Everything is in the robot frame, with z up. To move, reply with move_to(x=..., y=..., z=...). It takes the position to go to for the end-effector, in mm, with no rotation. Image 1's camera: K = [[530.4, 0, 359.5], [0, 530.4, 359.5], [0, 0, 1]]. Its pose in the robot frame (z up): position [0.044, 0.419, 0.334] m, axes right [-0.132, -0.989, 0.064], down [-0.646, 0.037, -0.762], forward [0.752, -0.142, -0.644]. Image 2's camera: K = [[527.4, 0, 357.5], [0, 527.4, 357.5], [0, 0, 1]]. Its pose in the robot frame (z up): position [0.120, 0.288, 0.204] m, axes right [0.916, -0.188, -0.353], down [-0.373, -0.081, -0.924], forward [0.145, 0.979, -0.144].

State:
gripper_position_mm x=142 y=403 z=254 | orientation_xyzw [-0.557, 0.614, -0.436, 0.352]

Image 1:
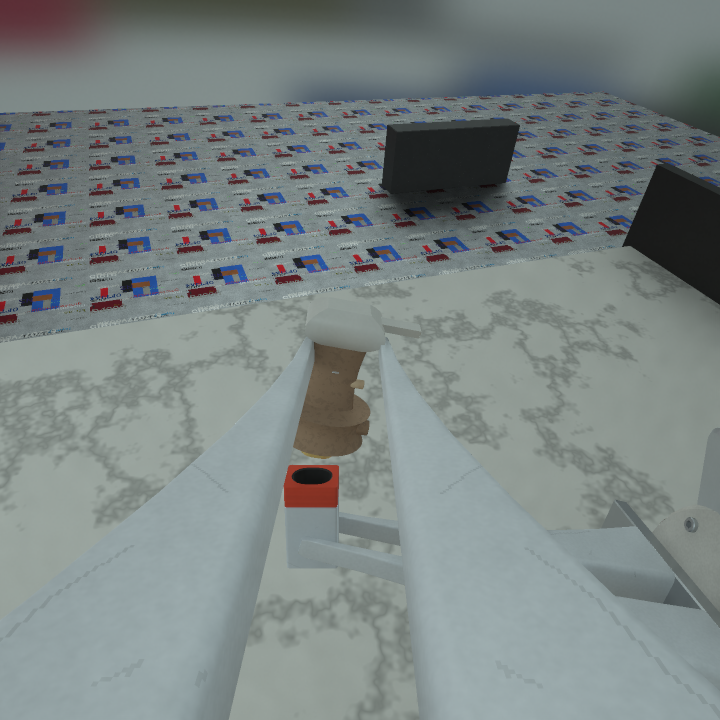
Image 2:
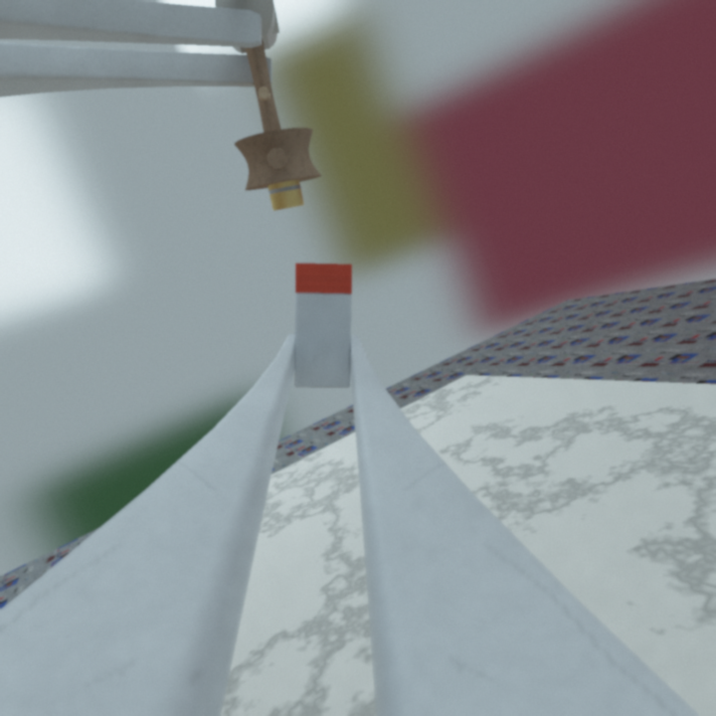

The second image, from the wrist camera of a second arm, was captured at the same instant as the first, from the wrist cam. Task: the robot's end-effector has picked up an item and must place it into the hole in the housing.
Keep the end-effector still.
move_to(x=142, y=403, z=254)
